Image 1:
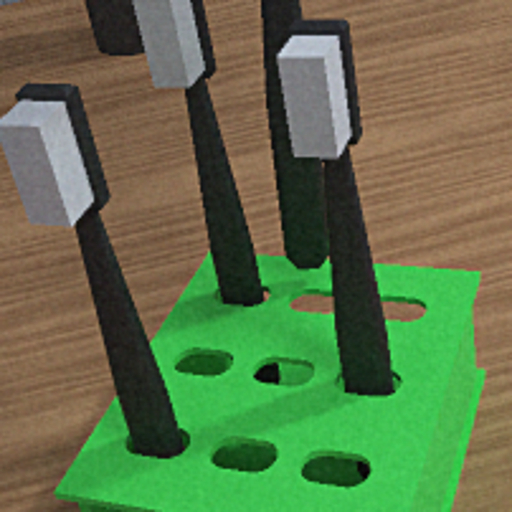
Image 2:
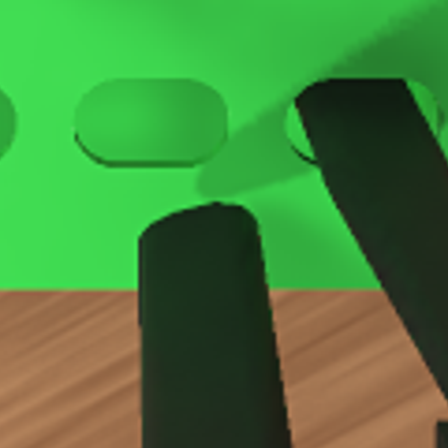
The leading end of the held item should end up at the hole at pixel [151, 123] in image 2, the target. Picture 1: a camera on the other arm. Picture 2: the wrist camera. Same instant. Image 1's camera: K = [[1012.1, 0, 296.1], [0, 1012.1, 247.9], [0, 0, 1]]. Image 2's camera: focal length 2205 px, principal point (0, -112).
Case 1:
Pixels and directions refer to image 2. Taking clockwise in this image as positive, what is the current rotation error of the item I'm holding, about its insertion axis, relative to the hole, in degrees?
-17°

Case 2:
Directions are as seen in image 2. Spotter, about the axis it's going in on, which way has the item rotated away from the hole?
Counterclockwise

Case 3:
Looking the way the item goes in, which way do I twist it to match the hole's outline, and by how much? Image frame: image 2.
Clockwise, 17°

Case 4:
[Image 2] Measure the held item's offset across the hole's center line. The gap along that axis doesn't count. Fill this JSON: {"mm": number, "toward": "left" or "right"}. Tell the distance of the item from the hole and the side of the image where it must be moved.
{"mm": 2, "toward": "left"}

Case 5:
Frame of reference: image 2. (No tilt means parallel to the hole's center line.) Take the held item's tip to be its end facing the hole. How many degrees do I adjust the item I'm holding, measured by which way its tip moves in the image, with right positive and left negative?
-3°

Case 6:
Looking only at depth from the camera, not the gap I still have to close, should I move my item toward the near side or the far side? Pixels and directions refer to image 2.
Toward the near side.

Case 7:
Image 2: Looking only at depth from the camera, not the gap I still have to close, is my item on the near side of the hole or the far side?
It's on the far side.

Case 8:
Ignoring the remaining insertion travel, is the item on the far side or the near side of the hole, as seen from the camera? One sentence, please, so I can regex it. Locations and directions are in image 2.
It is on the far side.
